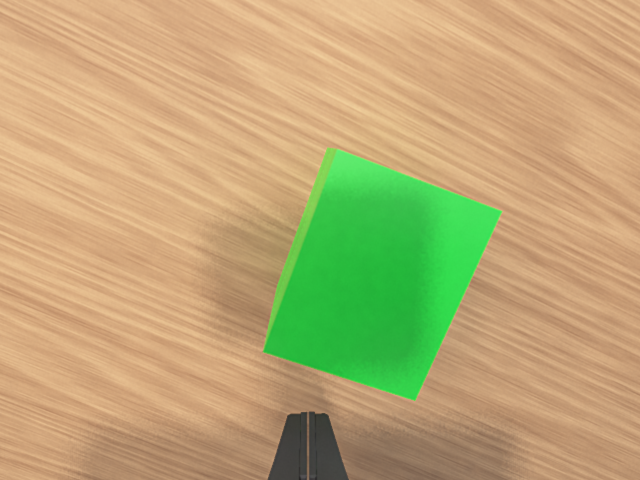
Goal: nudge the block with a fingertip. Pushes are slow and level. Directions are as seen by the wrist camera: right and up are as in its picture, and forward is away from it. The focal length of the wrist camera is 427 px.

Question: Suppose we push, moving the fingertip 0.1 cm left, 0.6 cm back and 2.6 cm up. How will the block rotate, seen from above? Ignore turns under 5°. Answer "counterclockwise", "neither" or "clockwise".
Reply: clockwise

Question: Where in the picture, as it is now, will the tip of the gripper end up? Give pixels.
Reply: (303, 311)

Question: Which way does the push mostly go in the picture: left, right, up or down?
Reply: up

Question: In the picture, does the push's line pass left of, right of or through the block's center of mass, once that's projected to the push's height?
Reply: Left of it
